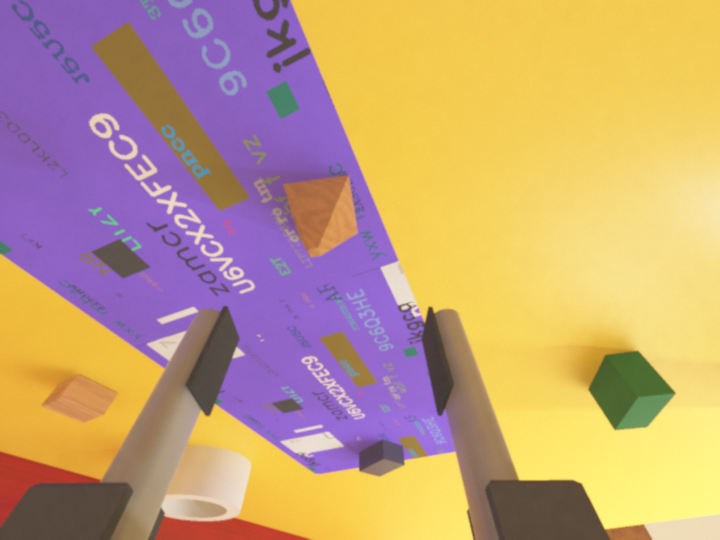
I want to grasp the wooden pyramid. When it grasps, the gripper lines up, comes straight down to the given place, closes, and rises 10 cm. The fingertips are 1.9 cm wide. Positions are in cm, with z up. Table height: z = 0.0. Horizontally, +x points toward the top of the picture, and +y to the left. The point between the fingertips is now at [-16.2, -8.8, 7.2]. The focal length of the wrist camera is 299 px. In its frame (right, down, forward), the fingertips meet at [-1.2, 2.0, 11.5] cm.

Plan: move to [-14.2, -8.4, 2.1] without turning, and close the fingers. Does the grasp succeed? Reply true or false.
true

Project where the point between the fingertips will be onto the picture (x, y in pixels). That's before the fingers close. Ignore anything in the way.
[327, 212]

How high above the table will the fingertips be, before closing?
2.1 cm

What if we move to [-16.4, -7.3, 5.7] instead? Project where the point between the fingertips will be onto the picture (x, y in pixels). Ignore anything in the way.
[297, 298]

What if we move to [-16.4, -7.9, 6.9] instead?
[306, 319]

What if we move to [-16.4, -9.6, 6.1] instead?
[351, 305]

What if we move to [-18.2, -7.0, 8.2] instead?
[284, 375]

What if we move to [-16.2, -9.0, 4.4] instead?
[337, 276]

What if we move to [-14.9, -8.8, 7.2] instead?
[327, 296]

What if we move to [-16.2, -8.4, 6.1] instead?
[322, 302]

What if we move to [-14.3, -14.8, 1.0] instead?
[453, 202]
